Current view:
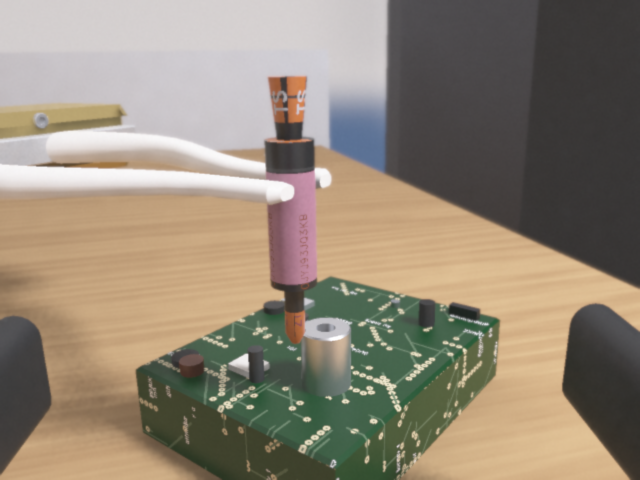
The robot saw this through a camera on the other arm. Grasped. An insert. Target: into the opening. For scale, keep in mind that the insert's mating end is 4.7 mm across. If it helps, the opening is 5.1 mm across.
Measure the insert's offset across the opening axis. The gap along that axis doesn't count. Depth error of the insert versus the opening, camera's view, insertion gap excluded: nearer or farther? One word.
nearer
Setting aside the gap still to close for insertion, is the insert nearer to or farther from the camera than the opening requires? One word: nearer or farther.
nearer
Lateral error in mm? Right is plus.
-7 mm
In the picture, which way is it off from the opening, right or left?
left
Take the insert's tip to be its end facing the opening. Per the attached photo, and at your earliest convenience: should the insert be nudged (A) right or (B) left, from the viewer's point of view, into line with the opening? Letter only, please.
A
